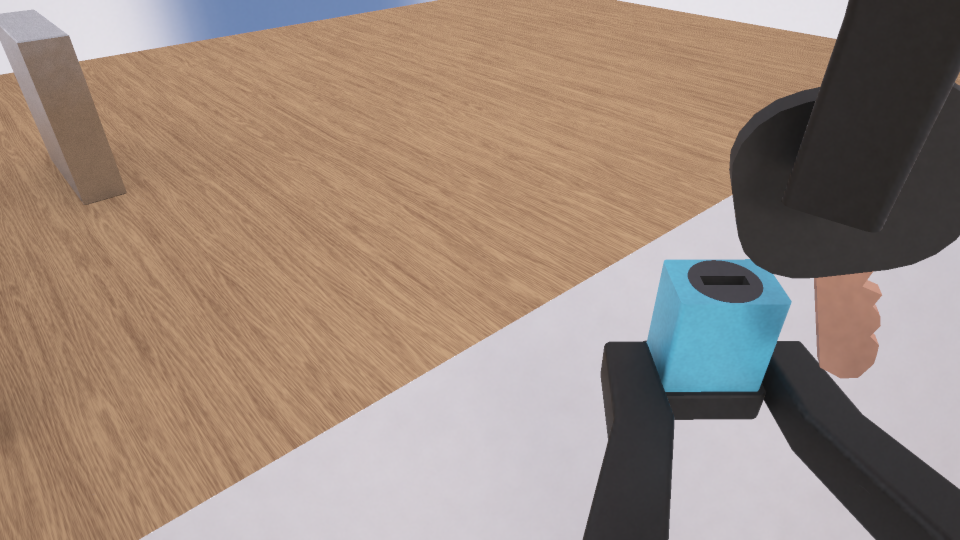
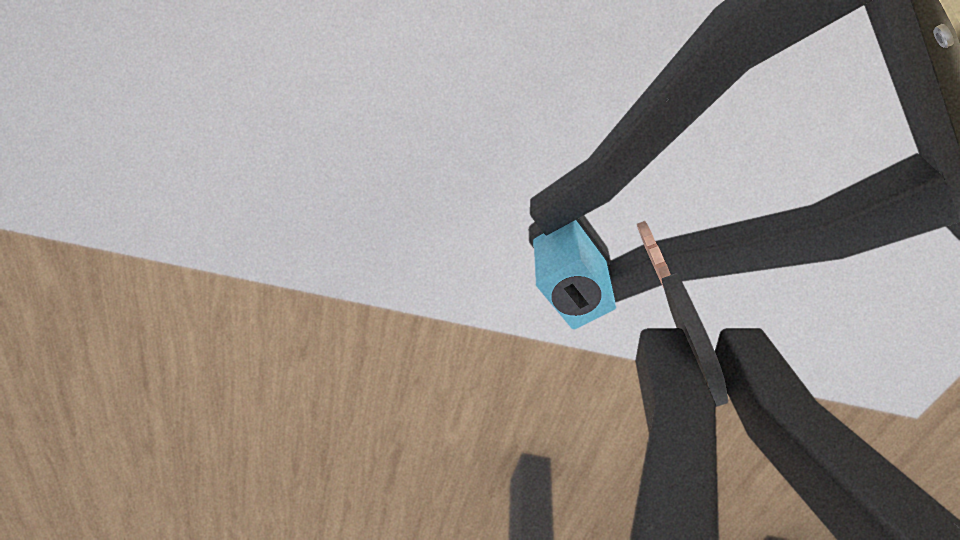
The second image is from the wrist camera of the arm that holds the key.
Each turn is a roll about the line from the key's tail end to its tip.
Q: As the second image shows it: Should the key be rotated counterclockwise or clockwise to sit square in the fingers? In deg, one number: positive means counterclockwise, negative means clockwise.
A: -22.2

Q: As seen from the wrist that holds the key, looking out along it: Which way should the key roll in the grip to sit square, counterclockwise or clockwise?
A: clockwise

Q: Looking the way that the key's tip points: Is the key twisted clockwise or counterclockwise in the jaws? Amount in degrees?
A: 22.2 deg counterclockwise

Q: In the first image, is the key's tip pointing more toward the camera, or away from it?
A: away
